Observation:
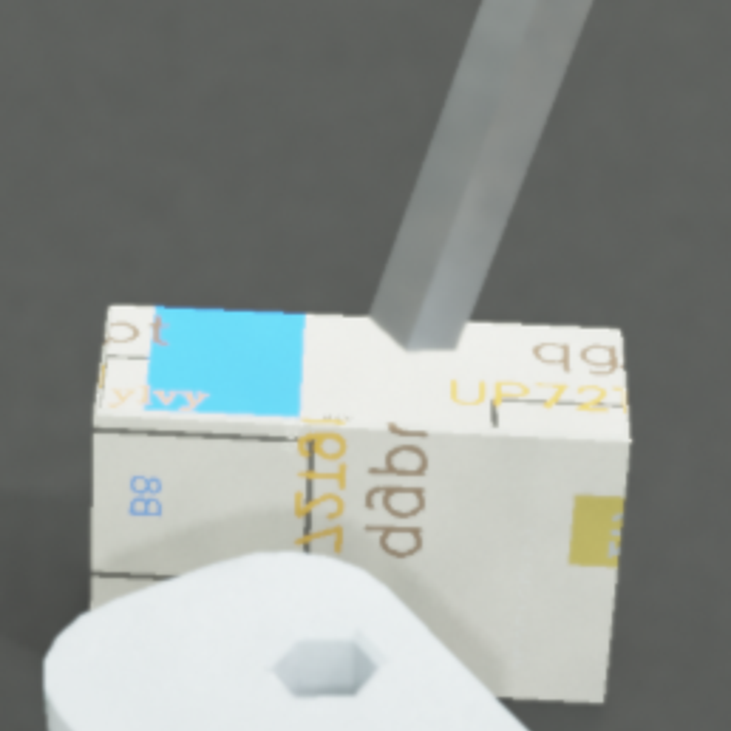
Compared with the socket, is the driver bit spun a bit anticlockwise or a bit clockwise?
anticlockwise
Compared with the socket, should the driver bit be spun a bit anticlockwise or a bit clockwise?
clockwise
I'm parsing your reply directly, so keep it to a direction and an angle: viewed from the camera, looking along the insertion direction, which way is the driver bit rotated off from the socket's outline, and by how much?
counterclockwise 16°
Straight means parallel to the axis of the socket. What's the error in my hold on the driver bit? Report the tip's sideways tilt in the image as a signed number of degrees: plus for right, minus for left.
-16°
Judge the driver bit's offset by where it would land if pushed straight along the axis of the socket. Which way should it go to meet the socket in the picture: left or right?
Left
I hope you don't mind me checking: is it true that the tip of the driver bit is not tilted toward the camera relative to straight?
Yes
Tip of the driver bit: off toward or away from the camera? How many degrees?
Away, 12°
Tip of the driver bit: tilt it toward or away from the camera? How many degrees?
Toward, 12°
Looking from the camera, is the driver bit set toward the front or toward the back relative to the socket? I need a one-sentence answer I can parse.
It is set toward the back.
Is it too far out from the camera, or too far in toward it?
Too far out from the camera, 9.0 mm.
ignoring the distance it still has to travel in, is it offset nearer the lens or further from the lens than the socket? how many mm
further from the lens, 9.0 mm
